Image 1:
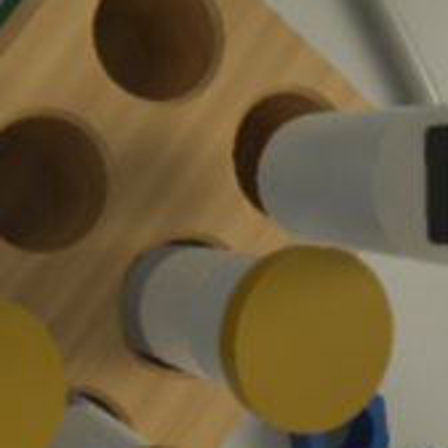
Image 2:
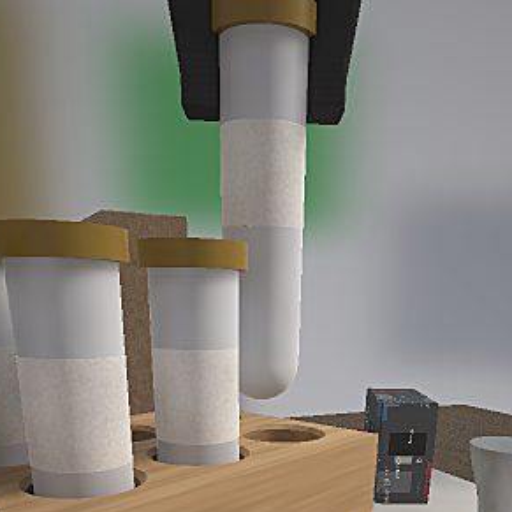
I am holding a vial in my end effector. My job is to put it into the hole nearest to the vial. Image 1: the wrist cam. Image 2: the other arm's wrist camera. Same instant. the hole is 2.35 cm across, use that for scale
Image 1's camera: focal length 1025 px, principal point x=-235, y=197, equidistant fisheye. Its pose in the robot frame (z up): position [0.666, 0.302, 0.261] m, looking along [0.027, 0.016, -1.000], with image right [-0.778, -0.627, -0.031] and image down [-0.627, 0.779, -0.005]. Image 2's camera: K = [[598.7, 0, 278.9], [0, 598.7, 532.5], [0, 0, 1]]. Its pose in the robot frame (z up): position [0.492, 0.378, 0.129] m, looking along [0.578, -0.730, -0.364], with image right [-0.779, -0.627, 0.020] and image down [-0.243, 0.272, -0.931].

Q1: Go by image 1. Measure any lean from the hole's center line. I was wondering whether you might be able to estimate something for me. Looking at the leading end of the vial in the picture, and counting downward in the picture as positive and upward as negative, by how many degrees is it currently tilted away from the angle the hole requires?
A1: -2.3°
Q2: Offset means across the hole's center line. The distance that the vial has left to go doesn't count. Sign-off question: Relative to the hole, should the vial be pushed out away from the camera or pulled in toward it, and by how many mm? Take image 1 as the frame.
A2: Out away from the camera, 6.2 mm
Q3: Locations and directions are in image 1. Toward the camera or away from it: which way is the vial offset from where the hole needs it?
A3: Toward
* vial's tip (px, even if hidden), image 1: x=291, y=177
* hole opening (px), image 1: x=292, y=156
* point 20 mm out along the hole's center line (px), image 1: x=347, y=151
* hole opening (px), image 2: x=280, y=432
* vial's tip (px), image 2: x=260, y=398
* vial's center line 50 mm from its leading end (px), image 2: x=262, y=197
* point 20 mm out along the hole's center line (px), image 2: x=282, y=362
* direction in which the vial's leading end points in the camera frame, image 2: [-0.02, 0.92, 0.40]
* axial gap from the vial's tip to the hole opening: 10.6 mm
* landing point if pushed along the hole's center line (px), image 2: x=260, y=435
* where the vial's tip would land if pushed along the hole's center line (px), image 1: x=264, y=178
